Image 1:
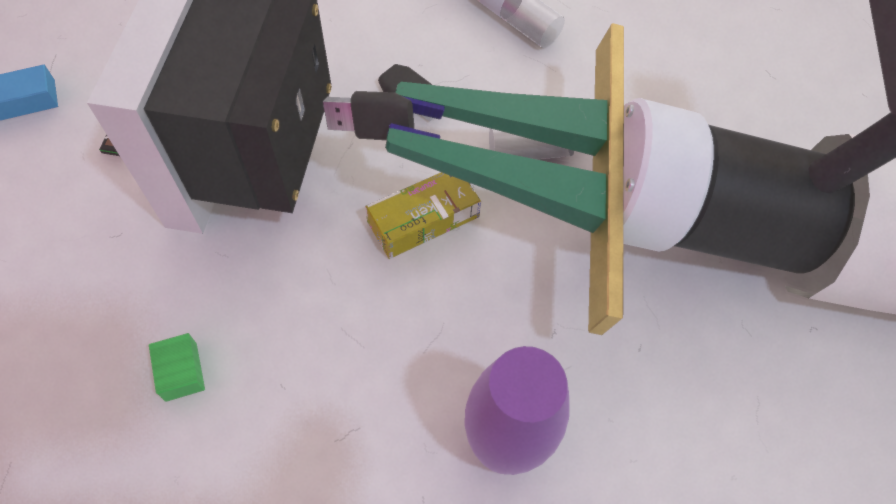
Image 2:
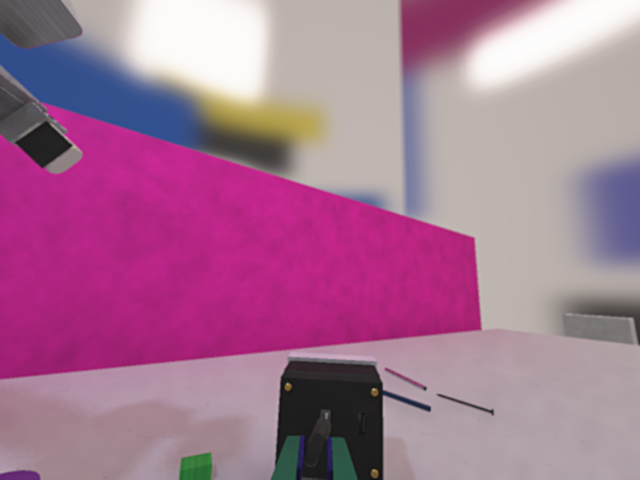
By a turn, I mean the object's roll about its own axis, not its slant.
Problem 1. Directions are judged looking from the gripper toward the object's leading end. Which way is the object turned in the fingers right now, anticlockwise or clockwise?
Clockwise
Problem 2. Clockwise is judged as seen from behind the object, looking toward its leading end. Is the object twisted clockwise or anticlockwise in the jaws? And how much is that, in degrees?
Clockwise, 27°
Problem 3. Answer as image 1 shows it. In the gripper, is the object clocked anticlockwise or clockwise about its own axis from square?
Clockwise
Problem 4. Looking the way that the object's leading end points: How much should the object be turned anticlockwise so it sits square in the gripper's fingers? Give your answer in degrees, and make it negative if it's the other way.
27
